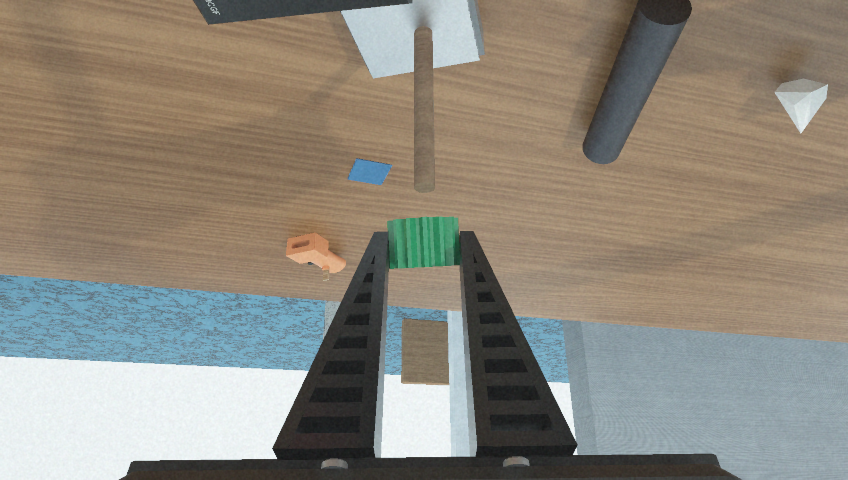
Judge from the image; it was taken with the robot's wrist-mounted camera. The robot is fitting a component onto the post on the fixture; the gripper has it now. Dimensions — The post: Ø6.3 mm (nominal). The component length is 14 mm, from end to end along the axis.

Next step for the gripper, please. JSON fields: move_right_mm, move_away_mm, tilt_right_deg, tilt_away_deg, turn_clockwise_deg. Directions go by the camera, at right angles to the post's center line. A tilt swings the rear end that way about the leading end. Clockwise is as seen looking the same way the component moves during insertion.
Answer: {"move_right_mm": 0.7, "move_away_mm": -2.1, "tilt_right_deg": -3, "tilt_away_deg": -22, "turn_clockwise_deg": 0}
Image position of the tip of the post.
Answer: (424, 187)
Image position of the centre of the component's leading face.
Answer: (422, 219)
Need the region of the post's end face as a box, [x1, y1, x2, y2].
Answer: [414, 182, 435, 192]
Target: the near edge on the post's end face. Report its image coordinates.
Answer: (424, 182)
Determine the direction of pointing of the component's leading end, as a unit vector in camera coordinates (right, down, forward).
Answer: [-0.05, -1.00, 0.05]
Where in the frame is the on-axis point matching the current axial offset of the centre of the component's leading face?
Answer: (424, 216)
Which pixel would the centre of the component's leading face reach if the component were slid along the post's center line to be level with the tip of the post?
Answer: (422, 191)
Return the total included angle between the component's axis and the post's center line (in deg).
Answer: 22°
